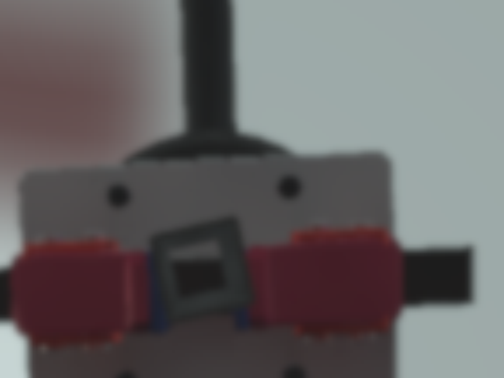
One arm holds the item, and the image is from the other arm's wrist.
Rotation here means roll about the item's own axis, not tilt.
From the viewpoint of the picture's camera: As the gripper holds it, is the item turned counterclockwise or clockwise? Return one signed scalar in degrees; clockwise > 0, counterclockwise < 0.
-11

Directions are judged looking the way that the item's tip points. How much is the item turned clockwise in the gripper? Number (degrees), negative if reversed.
11
